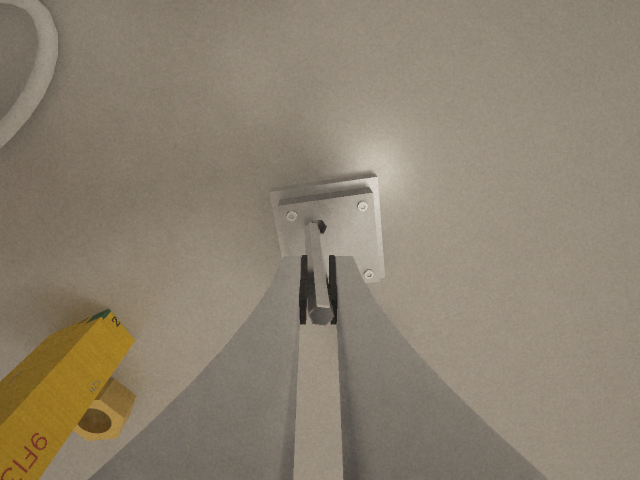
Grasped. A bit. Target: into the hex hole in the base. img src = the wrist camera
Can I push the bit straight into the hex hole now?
No. Swing the bit's tail end 3° to the far side, pivoting on its leading end. Roll it 18° counterclockwise, as seen from its tail end. Shift the bit 0.0029 m right. Then slide it straight in.
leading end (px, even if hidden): [312, 229]
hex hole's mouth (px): [318, 227]
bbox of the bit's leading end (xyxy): [305, 223, 318, 234]
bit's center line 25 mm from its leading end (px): [314, 248]
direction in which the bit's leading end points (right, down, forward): [-0.05, -0.34, 0.94]
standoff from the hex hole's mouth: 0.0018 m
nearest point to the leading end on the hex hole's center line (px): [318, 229]
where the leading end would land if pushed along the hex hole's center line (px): [312, 227]
